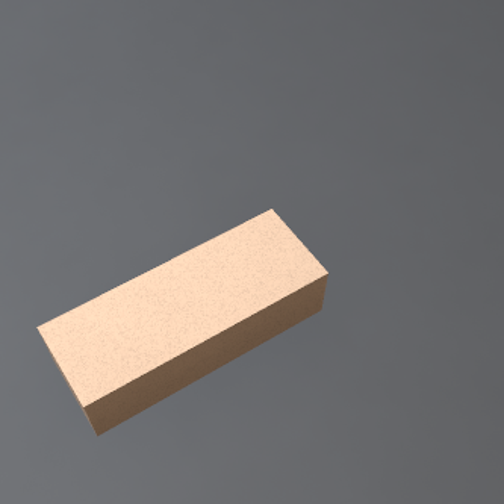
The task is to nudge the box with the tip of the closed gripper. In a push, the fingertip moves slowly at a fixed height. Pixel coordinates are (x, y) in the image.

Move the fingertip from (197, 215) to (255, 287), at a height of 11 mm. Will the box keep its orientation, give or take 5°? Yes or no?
No
